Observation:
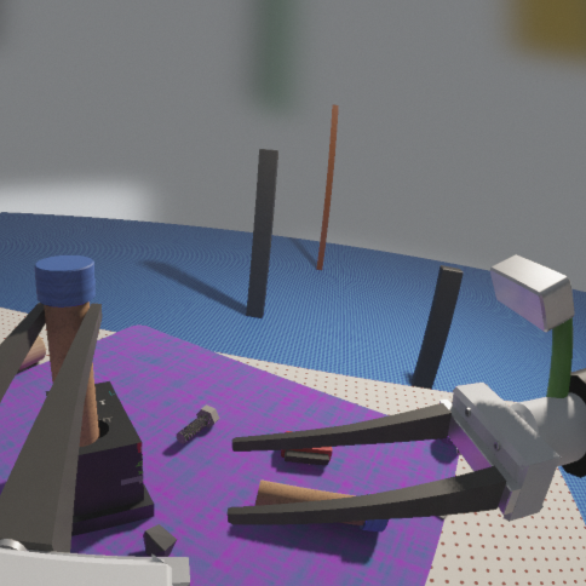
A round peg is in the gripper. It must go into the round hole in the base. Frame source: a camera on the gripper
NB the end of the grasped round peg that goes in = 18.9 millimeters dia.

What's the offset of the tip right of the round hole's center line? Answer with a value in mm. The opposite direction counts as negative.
-7.2
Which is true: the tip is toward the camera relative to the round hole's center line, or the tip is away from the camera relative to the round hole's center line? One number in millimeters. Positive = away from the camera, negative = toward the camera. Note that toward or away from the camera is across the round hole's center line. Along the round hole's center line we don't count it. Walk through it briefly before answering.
Tip at [79, 434], round hole at [92, 428]
Gap along the axis ≈ 21.6 mm
Pushed straight in, it lands at [84, 467]
Its miss has a component of 37.1 px toward the camera
Scale that way ≈ 1.17 px/mm
Offset = 37.1 / 1.17 = 31.7 mm
=> -31.7
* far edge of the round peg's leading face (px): [78, 423]
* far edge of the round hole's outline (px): [91, 419]
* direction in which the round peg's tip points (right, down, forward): [-0.04, 0.93, 0.37]
